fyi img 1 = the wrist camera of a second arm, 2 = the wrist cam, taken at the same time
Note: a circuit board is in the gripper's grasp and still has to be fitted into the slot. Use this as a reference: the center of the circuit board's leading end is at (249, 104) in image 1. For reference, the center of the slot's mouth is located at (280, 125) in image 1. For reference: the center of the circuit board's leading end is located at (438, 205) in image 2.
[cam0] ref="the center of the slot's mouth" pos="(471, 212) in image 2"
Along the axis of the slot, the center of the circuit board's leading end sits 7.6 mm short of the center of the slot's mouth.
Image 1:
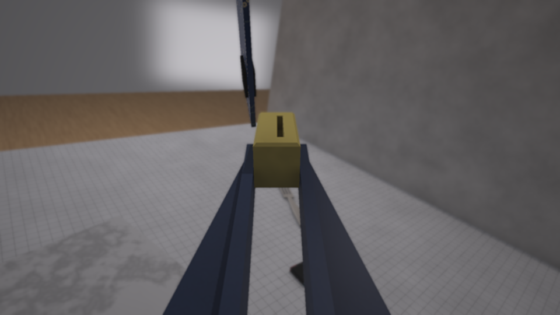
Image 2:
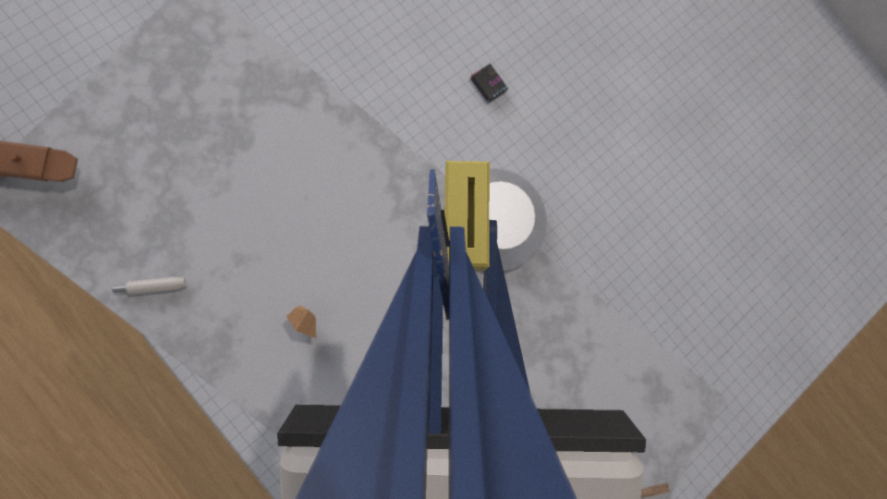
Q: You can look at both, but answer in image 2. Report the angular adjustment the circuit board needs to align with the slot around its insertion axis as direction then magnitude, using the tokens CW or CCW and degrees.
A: CW 10.7
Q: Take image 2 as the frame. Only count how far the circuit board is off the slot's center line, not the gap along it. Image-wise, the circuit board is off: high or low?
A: High
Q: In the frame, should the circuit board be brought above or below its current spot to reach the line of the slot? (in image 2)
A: Below
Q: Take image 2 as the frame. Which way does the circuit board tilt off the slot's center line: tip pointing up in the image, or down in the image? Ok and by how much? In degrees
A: 25.5 deg up
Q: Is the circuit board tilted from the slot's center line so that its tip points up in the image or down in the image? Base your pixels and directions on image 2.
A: up
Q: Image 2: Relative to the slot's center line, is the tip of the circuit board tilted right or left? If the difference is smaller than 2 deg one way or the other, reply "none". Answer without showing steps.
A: none
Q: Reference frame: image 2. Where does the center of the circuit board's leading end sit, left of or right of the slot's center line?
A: left
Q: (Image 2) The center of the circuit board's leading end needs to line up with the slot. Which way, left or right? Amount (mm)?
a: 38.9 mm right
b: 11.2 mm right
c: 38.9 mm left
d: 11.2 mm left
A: b
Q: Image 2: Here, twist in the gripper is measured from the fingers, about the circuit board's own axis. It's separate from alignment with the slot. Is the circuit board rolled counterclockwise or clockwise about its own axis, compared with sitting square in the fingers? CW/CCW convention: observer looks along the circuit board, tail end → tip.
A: counterclockwise
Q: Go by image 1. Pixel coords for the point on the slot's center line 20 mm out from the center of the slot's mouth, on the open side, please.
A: (280, 69)
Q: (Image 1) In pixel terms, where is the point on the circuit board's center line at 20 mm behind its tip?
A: (245, 54)
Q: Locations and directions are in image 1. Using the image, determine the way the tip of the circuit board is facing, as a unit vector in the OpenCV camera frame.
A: [-0.01, 0.63, 0.77]
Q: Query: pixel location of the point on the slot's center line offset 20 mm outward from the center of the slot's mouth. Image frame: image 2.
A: (475, 198)
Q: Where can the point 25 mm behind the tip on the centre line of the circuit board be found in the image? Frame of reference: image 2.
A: (439, 225)
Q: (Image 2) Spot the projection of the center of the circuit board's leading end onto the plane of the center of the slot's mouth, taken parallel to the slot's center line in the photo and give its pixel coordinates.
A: (438, 210)
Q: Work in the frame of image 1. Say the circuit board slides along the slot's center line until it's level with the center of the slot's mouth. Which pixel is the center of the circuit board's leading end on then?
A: (250, 124)
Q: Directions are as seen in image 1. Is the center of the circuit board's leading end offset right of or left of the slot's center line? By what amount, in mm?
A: 11.2 mm left
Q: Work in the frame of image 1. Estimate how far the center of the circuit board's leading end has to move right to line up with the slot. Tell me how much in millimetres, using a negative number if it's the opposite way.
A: 11.2
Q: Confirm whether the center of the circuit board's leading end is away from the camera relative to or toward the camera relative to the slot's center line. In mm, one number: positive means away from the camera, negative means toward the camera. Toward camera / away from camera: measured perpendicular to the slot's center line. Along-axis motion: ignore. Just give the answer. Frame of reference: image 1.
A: 0.9
